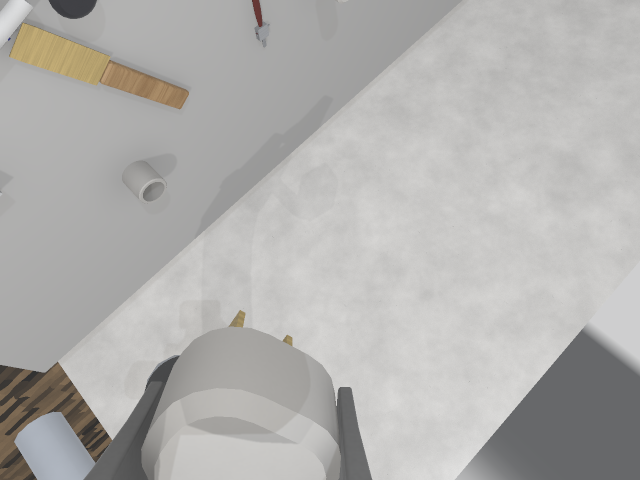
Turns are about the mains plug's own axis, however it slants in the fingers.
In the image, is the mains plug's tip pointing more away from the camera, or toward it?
away

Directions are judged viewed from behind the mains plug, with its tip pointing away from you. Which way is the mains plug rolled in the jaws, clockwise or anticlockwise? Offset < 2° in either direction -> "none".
clockwise
